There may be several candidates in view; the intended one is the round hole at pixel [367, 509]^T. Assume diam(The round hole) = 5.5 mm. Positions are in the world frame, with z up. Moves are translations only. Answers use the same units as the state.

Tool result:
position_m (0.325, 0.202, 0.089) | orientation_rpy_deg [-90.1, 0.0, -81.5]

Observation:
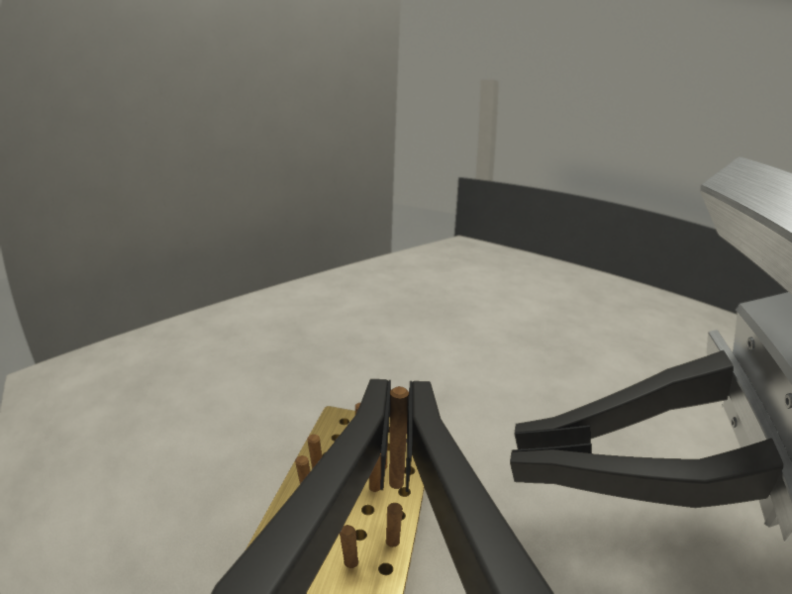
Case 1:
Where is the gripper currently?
(0.325, 0.202, 0.089)
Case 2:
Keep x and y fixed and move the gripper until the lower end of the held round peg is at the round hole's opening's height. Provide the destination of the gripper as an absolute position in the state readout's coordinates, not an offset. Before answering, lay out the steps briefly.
Now at (0.325, 0.202, 0.089)
Move by (0.000, 0.000, -0.022)
x: 0.325 + 0.000 = 0.325
y: 0.202 + 0.000 = 0.202
z: 0.089 - 0.022 = 0.067
=> (0.325, 0.202, 0.067)
